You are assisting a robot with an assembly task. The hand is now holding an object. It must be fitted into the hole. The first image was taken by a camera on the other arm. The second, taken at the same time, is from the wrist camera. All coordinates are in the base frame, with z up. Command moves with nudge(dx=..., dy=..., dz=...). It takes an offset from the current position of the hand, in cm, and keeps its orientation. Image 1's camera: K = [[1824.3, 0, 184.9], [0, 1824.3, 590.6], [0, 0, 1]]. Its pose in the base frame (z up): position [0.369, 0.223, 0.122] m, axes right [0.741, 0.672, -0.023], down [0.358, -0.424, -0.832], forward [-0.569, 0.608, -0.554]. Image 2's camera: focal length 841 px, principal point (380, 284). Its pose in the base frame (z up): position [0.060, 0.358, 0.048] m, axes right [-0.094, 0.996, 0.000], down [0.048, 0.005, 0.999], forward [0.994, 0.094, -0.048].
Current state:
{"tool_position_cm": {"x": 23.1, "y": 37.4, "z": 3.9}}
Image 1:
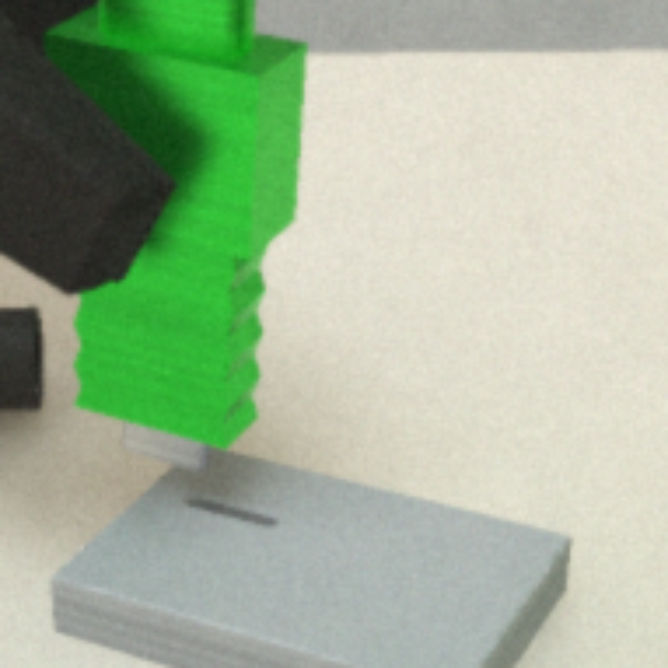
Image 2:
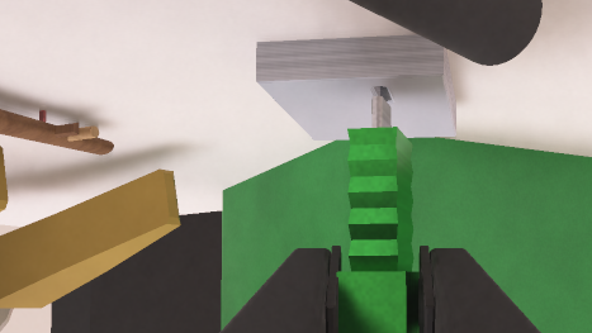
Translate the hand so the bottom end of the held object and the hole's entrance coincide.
nudge(dx=1.1, dy=0.1, dz=-0.4)
